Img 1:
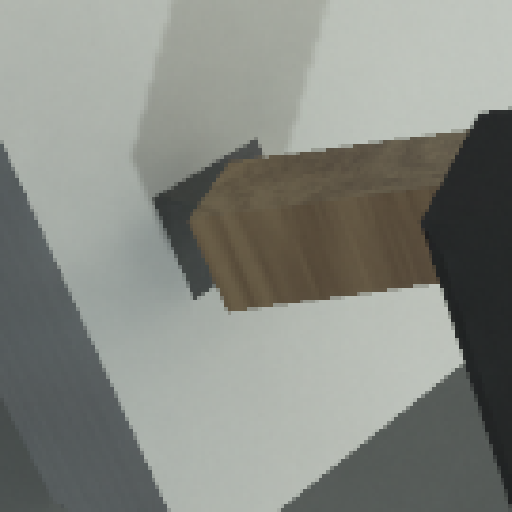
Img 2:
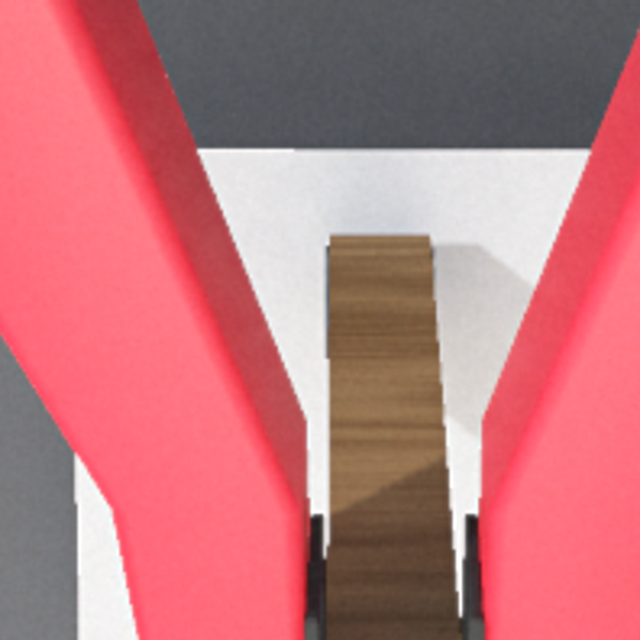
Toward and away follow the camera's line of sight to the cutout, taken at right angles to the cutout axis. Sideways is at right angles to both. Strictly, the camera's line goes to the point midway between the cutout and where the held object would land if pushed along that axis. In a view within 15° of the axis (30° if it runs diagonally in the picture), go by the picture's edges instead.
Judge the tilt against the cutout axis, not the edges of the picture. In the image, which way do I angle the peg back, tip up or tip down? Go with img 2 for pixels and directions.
Tip down

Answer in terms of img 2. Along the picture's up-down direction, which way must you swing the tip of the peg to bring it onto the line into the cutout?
Downward

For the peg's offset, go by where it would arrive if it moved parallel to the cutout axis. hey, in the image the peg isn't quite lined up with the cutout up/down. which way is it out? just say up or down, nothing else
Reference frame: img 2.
up

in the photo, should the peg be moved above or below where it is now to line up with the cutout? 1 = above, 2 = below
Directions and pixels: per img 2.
2

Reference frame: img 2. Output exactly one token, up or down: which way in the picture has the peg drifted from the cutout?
up
